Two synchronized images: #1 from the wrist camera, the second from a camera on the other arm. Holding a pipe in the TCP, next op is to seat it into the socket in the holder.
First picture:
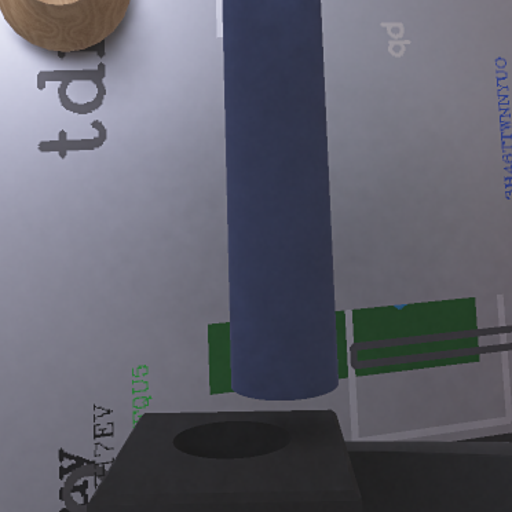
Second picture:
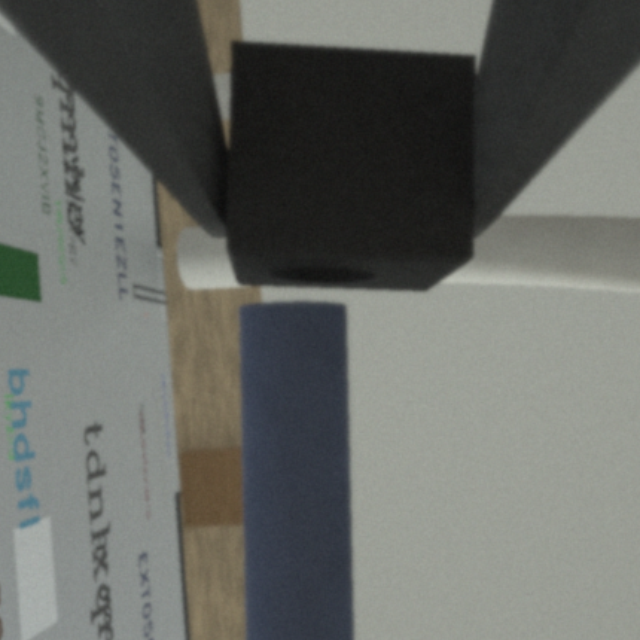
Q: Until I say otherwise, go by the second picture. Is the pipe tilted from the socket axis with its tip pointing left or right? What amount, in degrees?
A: 2.4° left

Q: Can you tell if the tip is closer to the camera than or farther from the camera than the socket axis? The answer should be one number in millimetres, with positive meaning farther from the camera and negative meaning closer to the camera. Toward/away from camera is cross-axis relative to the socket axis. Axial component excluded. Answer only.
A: -6.8

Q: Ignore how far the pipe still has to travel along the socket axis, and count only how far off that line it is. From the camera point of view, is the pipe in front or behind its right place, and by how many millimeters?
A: In front, 6.8 mm

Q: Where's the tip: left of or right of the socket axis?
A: Left

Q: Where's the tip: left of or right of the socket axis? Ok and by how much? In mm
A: 3.8 mm left

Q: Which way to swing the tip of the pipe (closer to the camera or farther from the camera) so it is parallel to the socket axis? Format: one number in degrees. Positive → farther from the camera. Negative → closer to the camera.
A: 0.9
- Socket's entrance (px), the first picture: (232, 438)
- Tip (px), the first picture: (284, 383)
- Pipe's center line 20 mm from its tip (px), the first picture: (279, 225)
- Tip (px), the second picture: (293, 306)
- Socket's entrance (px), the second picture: (322, 275)
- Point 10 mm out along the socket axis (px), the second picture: (321, 347)
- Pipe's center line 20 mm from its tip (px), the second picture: (296, 461)
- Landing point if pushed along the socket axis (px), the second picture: (294, 266)
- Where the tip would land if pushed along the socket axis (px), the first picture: (285, 427)
